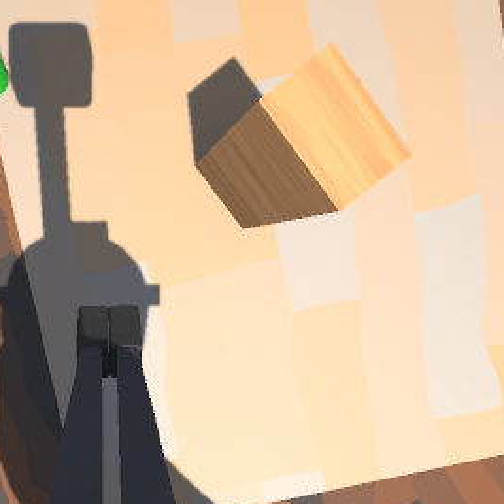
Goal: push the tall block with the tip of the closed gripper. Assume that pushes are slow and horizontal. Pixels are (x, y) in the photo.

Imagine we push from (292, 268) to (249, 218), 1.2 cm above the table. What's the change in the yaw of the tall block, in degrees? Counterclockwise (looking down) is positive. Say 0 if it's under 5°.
-17
